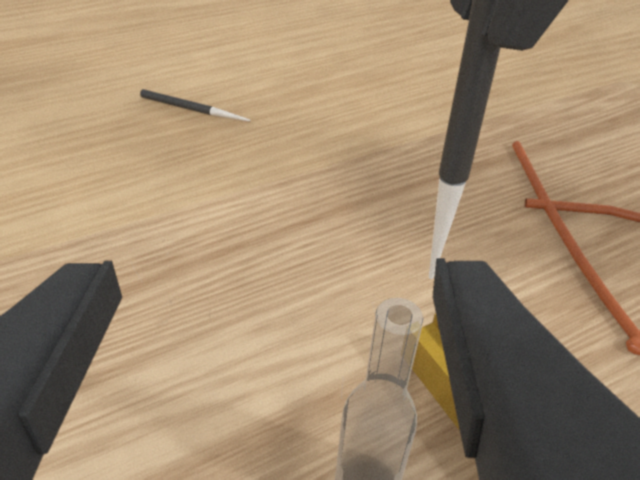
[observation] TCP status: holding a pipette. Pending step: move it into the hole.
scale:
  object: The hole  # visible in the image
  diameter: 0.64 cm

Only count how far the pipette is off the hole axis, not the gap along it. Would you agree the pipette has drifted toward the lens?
No

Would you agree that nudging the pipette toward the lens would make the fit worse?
No

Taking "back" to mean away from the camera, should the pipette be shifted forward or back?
forward

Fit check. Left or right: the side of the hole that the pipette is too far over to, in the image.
Right
